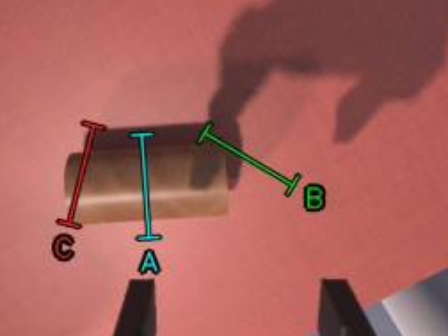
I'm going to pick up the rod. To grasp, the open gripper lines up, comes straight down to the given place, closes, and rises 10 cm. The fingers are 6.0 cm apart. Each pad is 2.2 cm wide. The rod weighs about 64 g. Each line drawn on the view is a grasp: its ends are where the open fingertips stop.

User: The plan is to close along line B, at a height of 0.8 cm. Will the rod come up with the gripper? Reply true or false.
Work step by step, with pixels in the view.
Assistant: Open fingertips: [204, 133] and [292, 185]
Way in: a finger hits the rod at [193, 160].
Answer: false
